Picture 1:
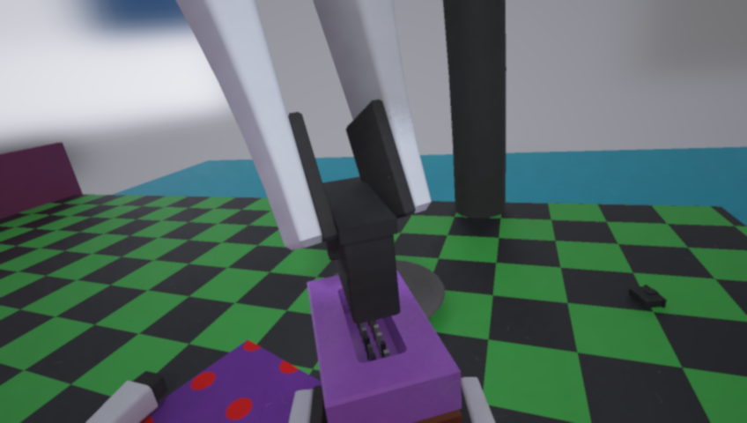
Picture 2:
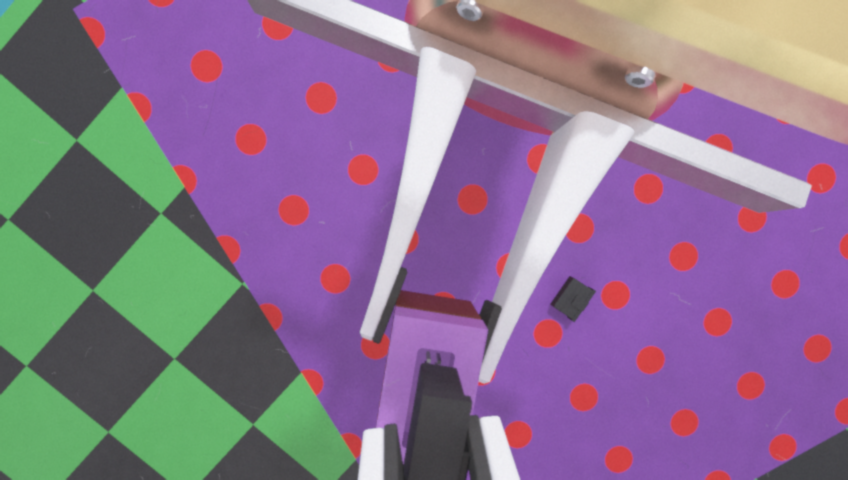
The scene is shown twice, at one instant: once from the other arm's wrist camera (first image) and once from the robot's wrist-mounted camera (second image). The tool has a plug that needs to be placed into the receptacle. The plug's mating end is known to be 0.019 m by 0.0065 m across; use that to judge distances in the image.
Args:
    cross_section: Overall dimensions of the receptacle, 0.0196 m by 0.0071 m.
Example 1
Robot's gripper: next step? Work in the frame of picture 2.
It's lined up and straight, so slide it straight in.
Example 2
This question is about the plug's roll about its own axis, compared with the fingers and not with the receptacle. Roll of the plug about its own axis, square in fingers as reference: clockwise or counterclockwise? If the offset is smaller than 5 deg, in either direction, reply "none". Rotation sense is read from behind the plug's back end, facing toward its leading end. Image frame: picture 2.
Clockwise
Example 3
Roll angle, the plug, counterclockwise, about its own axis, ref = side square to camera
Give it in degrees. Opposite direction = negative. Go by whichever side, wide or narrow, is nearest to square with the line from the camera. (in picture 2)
-15
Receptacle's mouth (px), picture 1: (367,316)
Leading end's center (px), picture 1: (363,284)
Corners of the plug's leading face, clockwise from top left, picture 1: (333,260), (369,253), (402,315), (354,326)
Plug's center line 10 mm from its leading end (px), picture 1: (355,224)
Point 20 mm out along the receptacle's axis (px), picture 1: (352,198)
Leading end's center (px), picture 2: (430,417)
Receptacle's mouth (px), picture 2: (428,400)
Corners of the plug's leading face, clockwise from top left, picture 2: (420,361), (458,367), (439,471), (402,466)
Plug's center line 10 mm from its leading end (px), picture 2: (433,451)
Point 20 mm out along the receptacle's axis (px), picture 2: (434,468)
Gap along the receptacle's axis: 5.9 mm
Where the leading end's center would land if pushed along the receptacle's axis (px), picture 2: (428,401)
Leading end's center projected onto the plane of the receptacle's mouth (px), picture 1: (367,315)
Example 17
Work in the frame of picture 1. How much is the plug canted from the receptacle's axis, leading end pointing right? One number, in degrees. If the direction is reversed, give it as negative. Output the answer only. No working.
0
